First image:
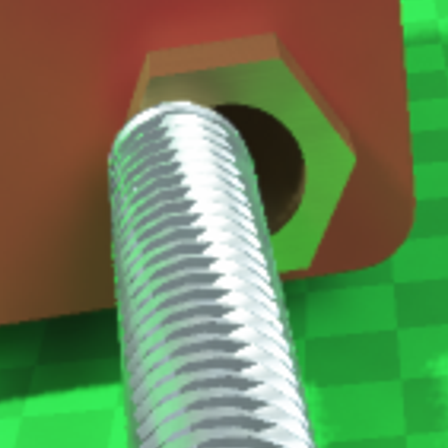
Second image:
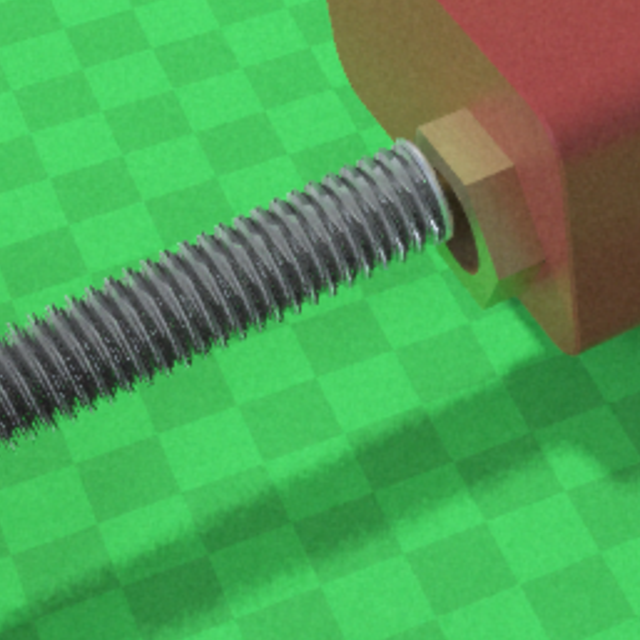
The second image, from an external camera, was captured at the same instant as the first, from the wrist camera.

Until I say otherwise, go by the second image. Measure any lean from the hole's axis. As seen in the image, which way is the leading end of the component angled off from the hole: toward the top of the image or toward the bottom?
top
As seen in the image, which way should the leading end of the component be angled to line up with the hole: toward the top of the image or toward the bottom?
bottom
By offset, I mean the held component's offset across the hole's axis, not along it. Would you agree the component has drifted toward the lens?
No
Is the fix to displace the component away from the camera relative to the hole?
No
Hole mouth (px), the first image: [233, 177]
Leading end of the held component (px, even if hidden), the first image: [180, 170]
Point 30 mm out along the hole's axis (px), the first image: [248, 282]
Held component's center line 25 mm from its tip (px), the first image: [194, 262]
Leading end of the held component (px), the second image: [427, 188]
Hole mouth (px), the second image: [450, 220]
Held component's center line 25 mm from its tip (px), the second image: [299, 249]
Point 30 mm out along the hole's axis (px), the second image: [293, 288]
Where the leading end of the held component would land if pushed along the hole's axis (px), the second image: [430, 187]
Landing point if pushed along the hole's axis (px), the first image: [180, 168]
